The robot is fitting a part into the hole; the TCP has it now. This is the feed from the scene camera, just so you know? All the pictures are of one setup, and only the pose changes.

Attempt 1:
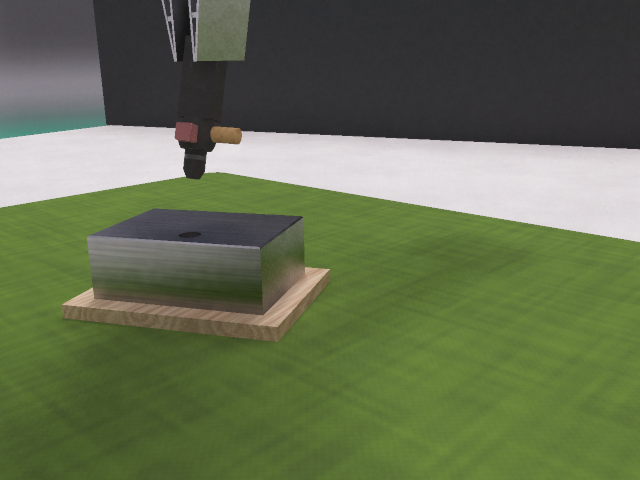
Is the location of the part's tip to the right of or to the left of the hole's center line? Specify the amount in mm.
2.6 mm right
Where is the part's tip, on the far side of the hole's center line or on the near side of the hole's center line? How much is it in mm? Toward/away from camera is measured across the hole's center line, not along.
2.5 mm to the far side
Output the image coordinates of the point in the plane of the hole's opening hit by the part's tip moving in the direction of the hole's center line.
(197, 232)

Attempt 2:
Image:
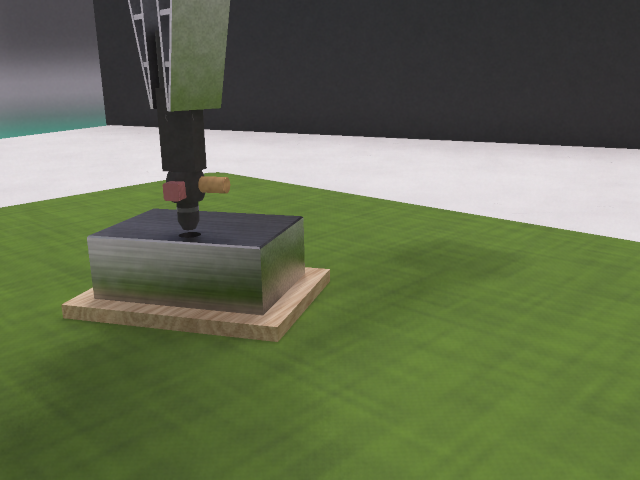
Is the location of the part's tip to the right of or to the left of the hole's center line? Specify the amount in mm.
0.0 mm
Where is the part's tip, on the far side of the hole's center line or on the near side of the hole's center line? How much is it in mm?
0.0 mm
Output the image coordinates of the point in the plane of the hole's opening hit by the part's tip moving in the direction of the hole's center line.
(189, 234)
